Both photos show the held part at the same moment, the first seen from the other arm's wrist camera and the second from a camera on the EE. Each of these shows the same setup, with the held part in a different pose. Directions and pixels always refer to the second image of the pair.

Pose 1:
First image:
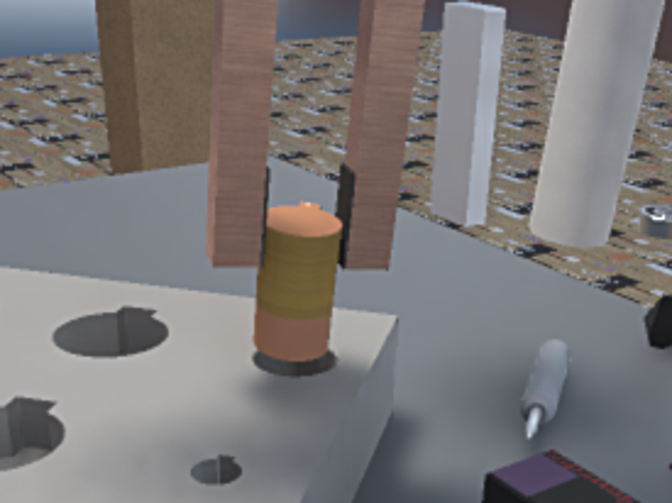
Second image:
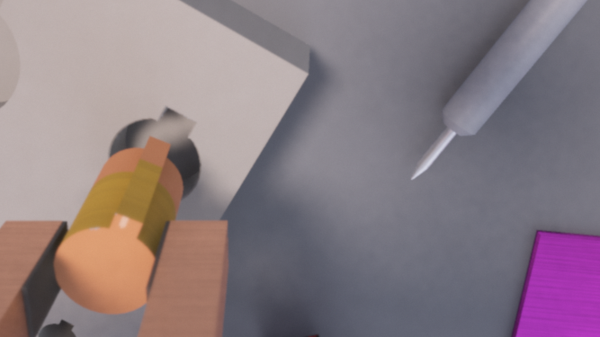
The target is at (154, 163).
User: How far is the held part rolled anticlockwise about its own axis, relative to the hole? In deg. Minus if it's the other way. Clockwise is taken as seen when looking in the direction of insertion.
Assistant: +5

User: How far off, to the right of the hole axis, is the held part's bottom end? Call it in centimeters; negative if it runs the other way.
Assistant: -0.16

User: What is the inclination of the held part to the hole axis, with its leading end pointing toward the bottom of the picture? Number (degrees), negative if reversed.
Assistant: -5
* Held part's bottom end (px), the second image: (141, 185)
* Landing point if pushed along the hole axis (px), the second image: (147, 175)
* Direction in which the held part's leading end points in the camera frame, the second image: [0.02, -0.41, 0.91]

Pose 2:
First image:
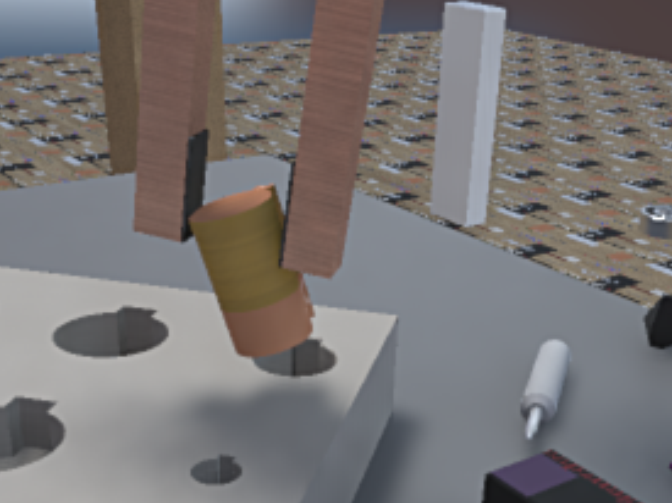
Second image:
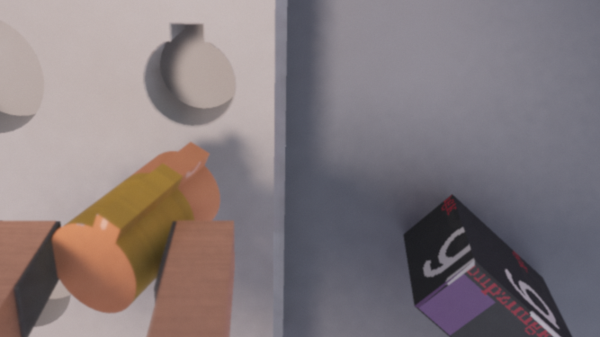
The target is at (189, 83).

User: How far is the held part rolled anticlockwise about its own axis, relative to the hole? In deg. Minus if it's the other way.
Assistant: -25

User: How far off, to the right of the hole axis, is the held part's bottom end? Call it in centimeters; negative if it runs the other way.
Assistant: +0.09

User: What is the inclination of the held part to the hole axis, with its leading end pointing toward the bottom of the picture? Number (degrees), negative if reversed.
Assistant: -3
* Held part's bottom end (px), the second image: (182, 189)
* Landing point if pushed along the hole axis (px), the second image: (196, 164)
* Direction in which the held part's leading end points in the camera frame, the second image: [0.41, -0.38, 0.83]
